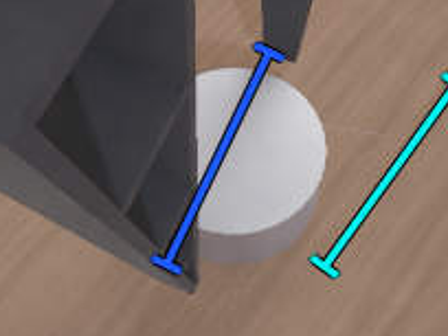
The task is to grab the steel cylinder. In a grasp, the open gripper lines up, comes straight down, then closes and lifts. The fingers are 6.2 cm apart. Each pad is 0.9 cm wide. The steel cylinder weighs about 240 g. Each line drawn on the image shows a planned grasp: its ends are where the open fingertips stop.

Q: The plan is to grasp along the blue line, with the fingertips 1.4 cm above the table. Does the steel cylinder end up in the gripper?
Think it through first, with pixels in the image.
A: Open fingertips: [166, 264] and [269, 52]
Way in: clear.
The fingers overlap it by 0.8 cm from their tips.
Width at the pads: 4.2 cm
Once gripped, the pads press on it head-on.
Weight: about 240 g
Center of mass: [234, 165], 0.4 cm horizontally from the middle of where it's gripped
The pads can hold that.
Answer: Yes
